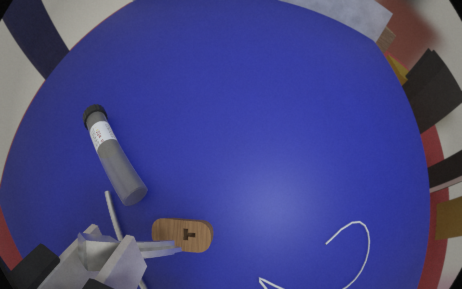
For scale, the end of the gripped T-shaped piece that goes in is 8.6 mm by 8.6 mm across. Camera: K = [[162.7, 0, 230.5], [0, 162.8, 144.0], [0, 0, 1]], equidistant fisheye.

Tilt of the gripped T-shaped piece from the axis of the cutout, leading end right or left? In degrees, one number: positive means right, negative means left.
+28
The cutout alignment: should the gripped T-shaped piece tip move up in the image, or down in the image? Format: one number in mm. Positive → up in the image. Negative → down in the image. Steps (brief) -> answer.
Leading end at (176, 247), cutout at (189, 234)
Gap along the axis ≈ 35.3 mm
Pushed straight in, it lands at (189, 238)
Its miss has a component of 4.2 px down in the image
Scale that way ≈ 1.21 px/mm
Offset = 4.2 / 1.21 = 3.5 mm
Answer: +3.5
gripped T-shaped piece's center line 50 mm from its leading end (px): (89, 251)
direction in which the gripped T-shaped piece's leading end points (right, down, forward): [0.44, 0.37, 0.82]
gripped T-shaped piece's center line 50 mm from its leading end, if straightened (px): (130, 276)
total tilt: 28 degrees
